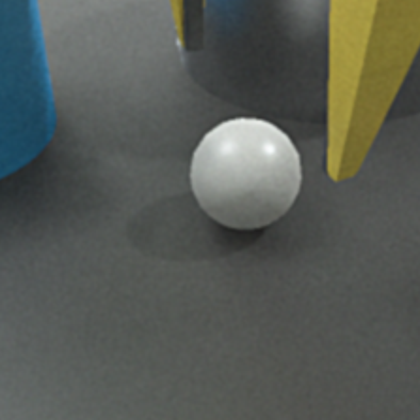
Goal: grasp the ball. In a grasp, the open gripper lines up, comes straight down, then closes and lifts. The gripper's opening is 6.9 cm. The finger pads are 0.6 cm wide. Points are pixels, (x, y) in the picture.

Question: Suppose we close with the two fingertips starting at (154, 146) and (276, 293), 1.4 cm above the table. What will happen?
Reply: A finger catches its edge, and pushes it aside.
